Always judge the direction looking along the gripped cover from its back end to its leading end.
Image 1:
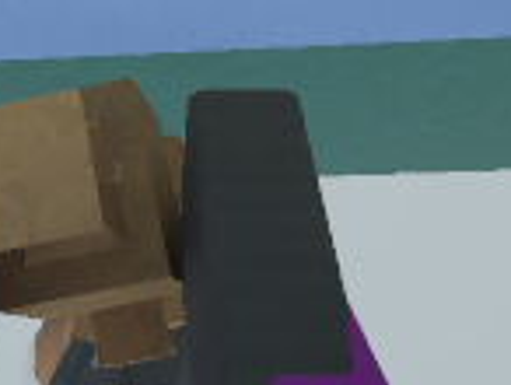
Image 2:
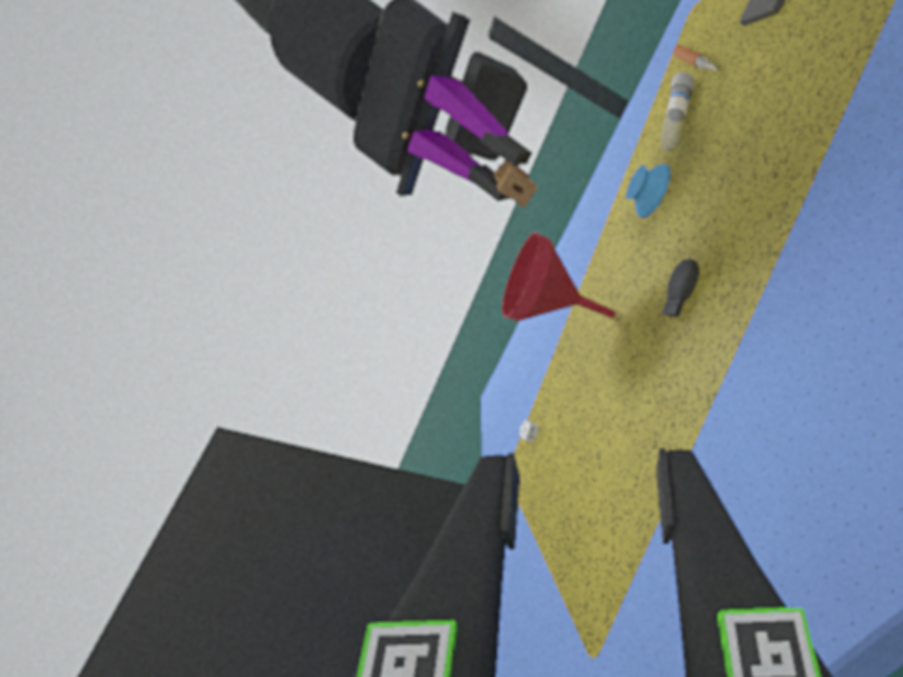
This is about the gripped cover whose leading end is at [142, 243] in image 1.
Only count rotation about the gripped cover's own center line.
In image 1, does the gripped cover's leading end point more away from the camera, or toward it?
away

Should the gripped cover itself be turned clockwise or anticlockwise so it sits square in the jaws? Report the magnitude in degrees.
10 deg clockwise

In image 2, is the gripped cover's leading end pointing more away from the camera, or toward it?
toward
